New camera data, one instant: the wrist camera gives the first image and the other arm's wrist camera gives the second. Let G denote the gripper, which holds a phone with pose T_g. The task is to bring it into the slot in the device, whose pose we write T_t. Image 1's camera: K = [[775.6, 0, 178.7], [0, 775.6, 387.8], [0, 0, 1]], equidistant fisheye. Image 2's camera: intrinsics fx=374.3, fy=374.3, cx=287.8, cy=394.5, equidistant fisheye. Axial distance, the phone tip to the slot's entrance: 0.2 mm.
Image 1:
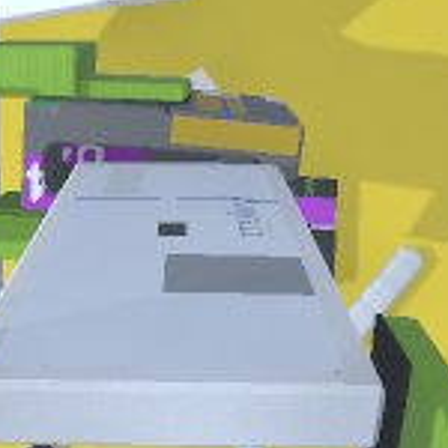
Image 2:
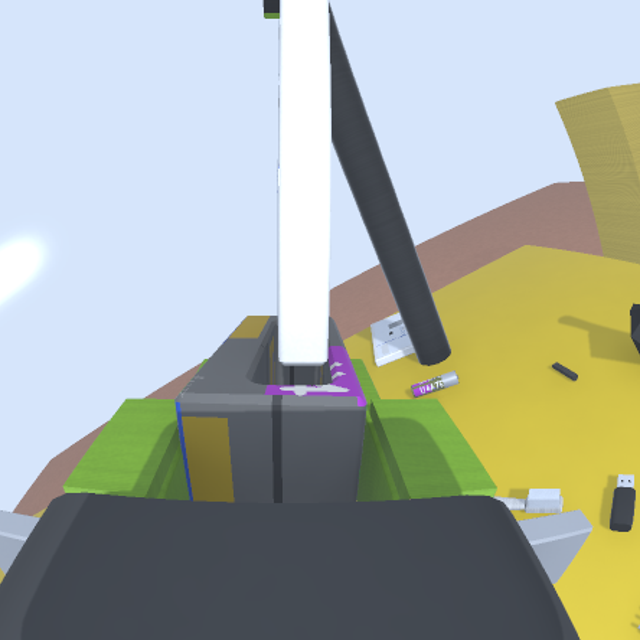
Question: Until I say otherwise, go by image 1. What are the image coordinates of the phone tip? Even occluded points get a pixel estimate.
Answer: (177, 178)

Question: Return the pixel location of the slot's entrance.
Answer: (153, 176)

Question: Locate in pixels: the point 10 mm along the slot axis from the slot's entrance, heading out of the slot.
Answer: (152, 184)

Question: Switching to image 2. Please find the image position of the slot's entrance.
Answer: (295, 341)

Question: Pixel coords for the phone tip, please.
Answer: (296, 335)

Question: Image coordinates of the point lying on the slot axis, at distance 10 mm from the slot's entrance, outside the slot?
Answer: (296, 305)

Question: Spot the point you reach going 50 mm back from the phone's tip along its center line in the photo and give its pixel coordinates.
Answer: (297, 162)

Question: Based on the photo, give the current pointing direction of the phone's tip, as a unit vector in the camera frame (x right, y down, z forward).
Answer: [0.00, 0.93, 0.37]

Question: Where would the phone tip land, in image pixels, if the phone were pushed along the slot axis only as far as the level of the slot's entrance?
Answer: (296, 336)

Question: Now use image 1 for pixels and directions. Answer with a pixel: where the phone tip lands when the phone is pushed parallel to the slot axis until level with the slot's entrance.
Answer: (177, 178)

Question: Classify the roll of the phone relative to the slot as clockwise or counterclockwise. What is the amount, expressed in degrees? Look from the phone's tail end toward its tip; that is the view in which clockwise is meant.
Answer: counterclockwise, 4 degrees

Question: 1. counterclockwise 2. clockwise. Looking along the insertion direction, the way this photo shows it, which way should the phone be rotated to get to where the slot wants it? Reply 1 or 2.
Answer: 2

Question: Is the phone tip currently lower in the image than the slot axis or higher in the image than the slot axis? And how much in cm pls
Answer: lower, 0.06 cm
